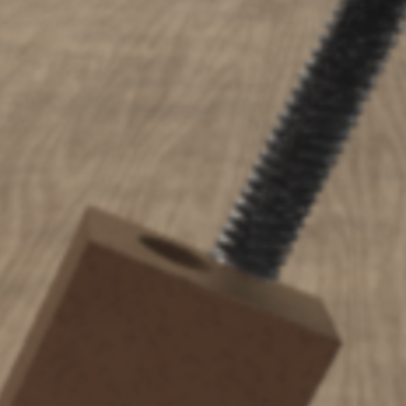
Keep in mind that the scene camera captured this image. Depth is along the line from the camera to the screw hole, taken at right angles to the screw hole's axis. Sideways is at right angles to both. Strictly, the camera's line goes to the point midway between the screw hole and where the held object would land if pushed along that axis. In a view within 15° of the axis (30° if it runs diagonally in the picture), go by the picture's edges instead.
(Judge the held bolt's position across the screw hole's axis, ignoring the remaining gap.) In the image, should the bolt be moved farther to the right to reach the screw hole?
No
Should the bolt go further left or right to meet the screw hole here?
left
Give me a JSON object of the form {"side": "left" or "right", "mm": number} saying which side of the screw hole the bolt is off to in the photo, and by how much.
{"side": "right", "mm": 13.7}
